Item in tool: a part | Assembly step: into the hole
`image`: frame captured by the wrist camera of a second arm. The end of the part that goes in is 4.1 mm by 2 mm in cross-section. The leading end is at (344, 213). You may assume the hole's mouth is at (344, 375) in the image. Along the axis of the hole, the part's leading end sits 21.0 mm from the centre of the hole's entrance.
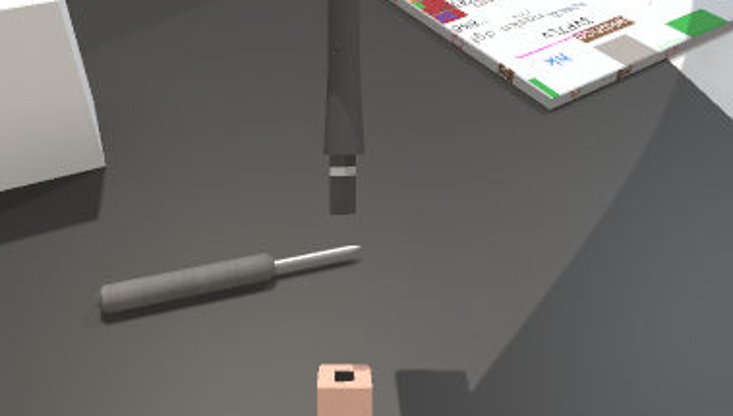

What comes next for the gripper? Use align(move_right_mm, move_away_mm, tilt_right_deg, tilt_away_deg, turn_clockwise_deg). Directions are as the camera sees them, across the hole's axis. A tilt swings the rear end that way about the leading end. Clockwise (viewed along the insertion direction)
align(0.0, 1.3, 0, 0, -29)

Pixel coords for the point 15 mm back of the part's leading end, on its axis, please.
(343, 96)

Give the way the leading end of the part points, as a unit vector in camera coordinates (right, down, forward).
[0.00, 1.00, -0.03]

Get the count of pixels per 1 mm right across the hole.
7.7

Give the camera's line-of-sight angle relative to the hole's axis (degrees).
72

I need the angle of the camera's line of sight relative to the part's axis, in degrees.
84

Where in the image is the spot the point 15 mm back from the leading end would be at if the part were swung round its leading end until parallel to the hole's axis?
(344, 96)

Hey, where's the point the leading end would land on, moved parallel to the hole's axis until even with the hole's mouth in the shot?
(344, 379)

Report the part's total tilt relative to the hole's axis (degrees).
0
